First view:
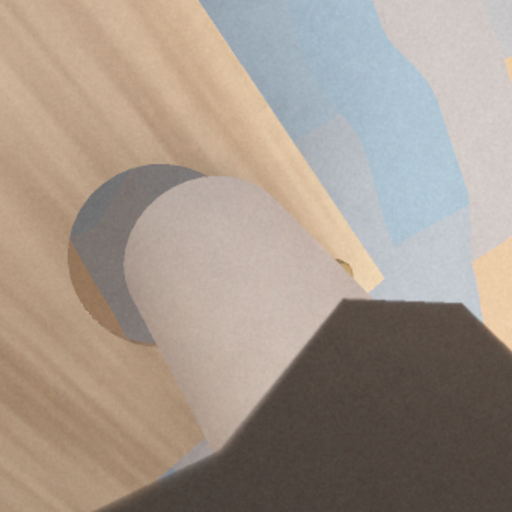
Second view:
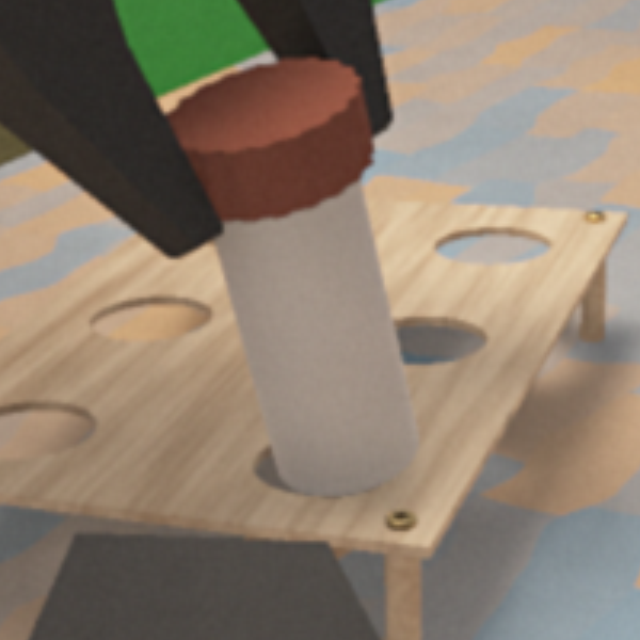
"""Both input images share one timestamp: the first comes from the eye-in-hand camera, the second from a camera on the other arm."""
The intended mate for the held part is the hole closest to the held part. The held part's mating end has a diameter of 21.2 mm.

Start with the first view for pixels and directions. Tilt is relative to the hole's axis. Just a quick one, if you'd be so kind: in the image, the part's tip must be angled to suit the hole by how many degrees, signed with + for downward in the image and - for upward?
+14°
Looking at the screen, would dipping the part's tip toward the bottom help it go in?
Yes
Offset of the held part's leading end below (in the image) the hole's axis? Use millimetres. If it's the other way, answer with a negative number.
-0.3
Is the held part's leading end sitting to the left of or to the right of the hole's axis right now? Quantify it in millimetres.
4.9 mm right
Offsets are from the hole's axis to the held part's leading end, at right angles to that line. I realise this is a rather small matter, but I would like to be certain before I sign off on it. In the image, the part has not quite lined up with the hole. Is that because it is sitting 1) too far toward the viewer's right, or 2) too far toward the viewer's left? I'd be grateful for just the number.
1
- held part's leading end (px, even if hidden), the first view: (210, 257)
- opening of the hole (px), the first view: (166, 259)
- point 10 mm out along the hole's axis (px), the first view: (186, 277)
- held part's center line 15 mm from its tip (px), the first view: (253, 316)
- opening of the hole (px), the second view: (328, 462)
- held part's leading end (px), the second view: (349, 457)
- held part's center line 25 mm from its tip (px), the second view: (312, 314)
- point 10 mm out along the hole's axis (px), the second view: (325, 401)
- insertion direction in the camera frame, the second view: [0.07, 0.90, 0.42]
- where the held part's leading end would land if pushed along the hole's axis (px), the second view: (349, 472)
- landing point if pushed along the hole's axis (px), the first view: (204, 253)
